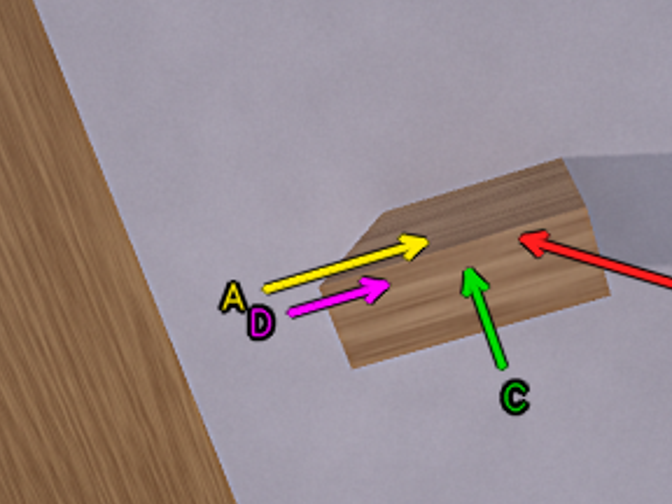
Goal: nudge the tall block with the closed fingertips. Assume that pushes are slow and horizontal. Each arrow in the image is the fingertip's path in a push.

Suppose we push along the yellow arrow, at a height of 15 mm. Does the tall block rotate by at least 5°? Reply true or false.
false

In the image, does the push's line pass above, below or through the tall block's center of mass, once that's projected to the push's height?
Through it

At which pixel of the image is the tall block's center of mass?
(474, 245)

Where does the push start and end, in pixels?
From (266, 289) to (423, 242)
